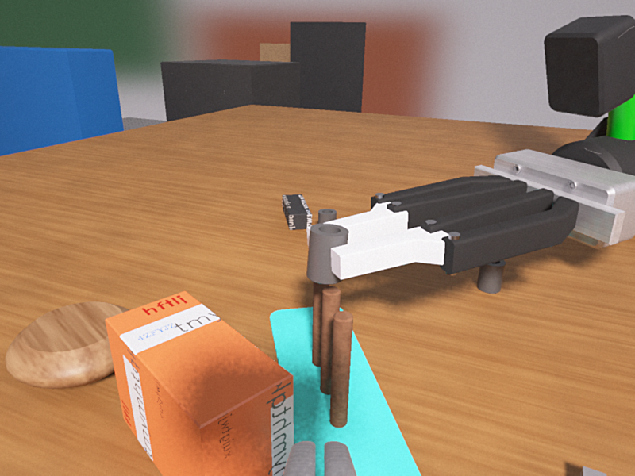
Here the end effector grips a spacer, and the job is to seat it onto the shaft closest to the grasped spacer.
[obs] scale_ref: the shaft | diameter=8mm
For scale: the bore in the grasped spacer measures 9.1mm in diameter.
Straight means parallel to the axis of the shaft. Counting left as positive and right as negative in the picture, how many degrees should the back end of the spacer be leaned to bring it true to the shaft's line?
3°

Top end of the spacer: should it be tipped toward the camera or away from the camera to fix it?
toward

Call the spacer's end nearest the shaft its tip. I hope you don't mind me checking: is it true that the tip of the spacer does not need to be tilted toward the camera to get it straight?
Yes

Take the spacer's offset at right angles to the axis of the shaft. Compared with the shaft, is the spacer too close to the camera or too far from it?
Too close

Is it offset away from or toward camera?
Toward

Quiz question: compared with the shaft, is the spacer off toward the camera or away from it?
Toward it

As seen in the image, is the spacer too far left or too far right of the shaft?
Too far left

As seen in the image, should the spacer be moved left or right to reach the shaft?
Right
